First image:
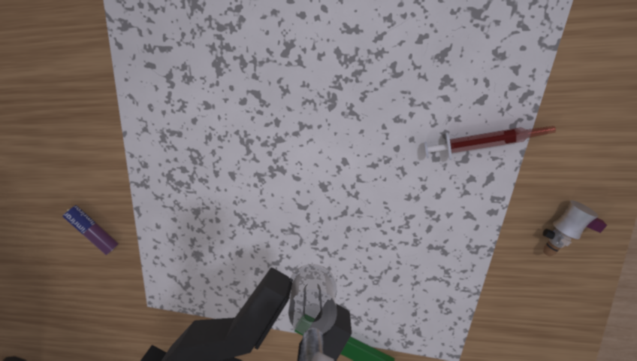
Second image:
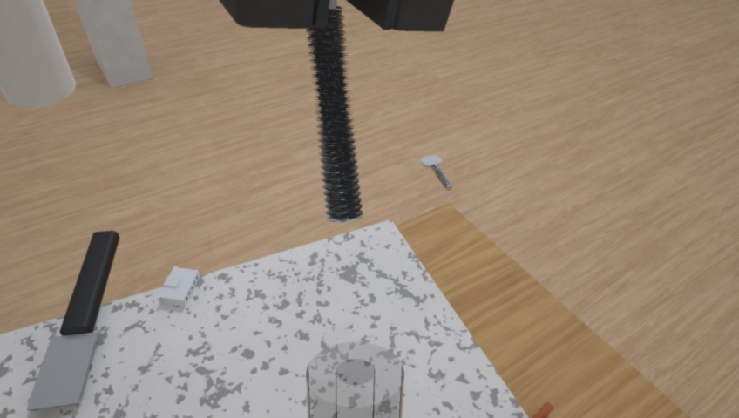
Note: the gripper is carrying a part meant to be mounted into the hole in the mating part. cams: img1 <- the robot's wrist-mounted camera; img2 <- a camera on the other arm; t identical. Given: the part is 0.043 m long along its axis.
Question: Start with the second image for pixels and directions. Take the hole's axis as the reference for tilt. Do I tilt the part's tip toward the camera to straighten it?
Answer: No.
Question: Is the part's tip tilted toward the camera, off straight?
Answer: Yes.
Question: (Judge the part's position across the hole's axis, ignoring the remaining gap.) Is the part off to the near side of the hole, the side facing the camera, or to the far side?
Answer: far
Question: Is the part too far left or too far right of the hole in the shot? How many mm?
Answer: Left, 1.9 mm
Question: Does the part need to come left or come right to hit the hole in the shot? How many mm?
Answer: Right, 1.9 mm
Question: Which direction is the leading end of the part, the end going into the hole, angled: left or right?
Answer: right
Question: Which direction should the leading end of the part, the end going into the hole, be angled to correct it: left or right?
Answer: left
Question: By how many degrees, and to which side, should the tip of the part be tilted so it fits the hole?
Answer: 5.8° to the left
